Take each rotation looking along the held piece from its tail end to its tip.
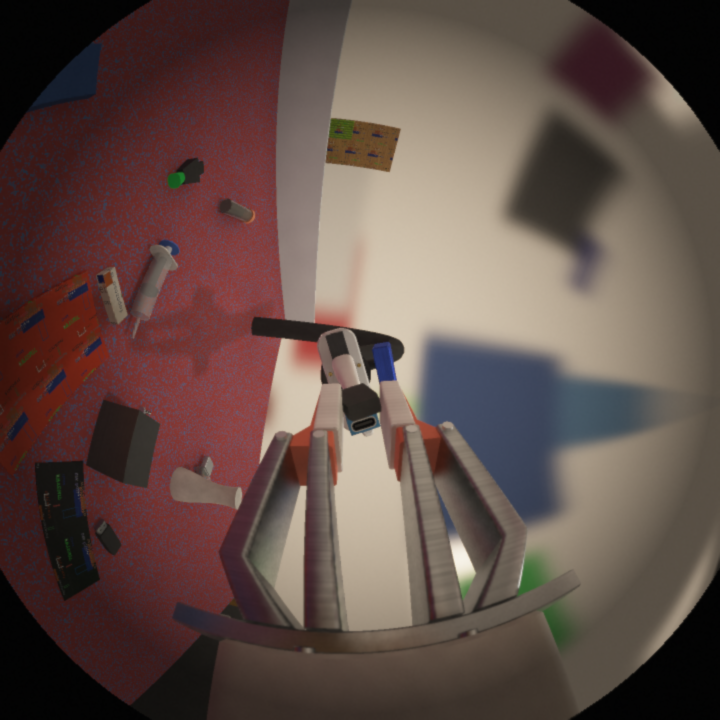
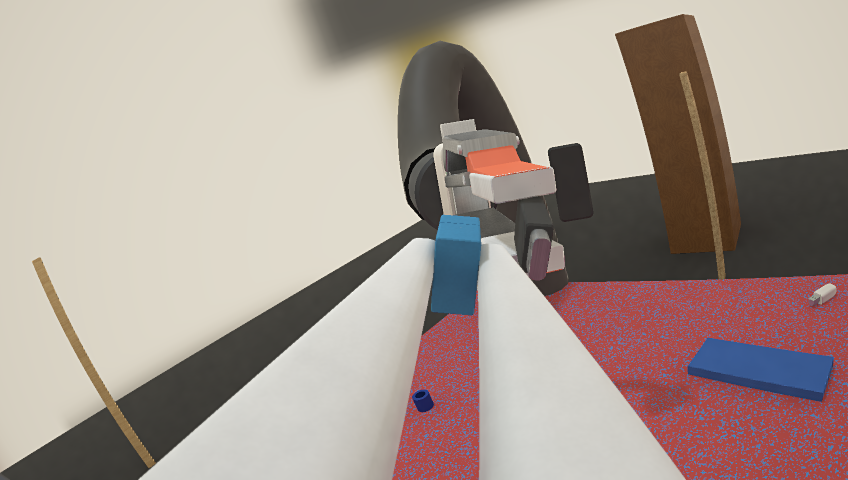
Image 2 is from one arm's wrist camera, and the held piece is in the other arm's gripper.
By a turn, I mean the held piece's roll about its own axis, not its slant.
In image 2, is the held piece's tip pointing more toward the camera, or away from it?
toward
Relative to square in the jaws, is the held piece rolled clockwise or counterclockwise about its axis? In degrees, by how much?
13° counterclockwise
